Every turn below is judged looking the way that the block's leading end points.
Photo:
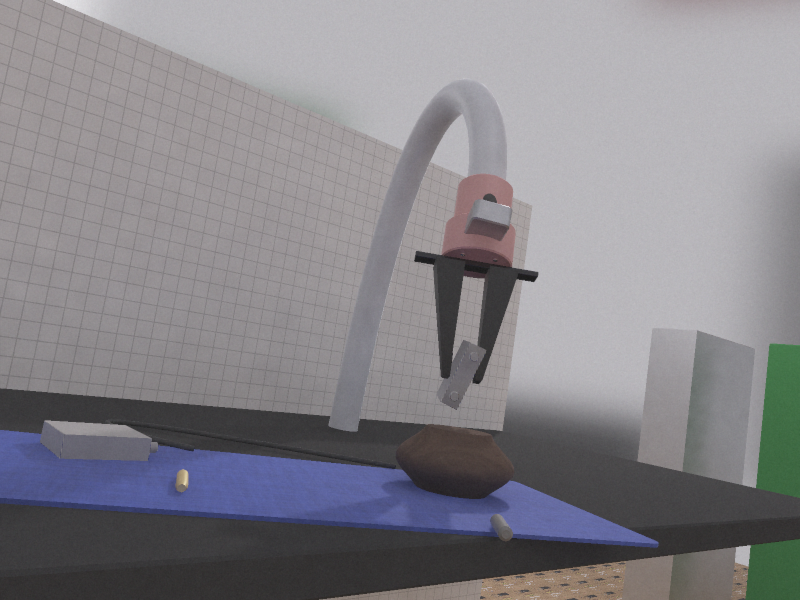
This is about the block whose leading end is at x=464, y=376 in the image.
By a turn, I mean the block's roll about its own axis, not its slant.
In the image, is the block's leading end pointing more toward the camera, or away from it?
Toward
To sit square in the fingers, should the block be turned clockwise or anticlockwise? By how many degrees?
17° clockwise
